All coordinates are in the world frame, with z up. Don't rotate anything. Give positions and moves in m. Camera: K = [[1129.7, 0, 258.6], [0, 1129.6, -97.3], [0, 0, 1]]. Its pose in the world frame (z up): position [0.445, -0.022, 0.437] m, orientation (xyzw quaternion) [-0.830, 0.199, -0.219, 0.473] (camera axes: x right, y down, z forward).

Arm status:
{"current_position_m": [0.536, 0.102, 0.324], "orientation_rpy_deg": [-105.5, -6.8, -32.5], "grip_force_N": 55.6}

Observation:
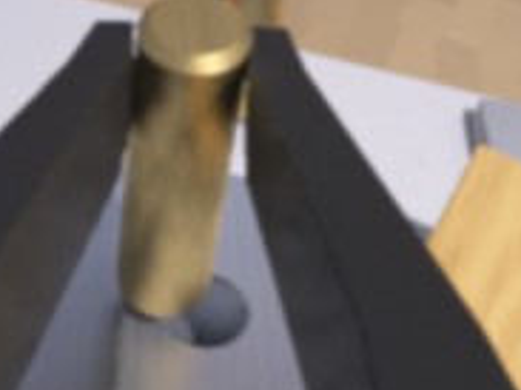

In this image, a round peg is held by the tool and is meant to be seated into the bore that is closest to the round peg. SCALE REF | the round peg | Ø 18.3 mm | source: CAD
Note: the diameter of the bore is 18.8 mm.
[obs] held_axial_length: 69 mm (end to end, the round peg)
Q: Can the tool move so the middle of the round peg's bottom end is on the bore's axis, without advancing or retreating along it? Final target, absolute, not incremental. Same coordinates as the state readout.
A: [0.542, 0.095, 0.324]
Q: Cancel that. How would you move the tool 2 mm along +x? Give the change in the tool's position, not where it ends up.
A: [0.002, 0.000, 0.000]
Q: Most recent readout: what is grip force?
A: 55.6 N
